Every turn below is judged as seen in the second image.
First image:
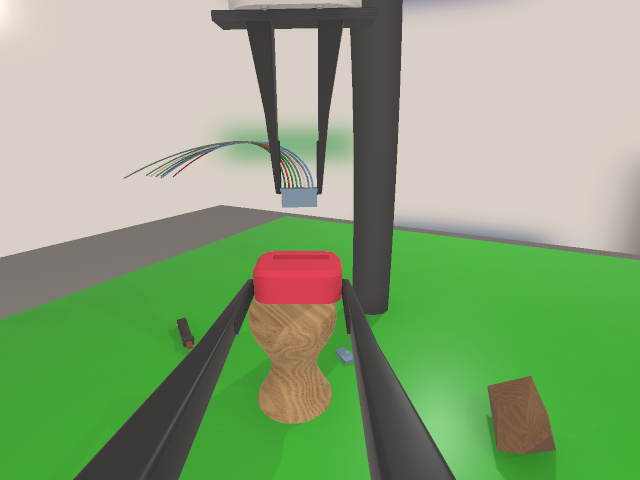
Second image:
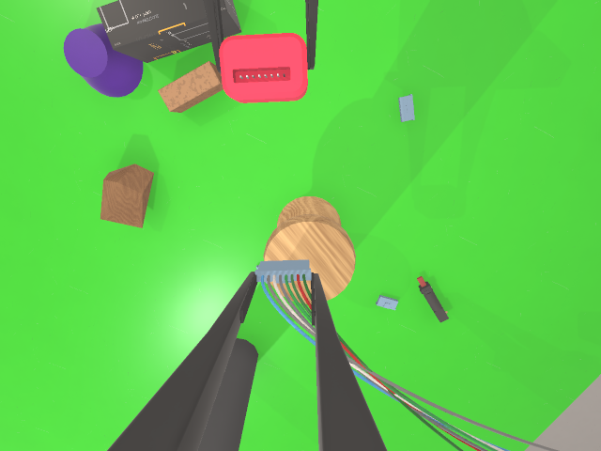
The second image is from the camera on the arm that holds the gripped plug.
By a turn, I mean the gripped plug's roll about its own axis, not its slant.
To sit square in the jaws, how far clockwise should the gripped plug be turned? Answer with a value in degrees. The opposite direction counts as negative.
+3
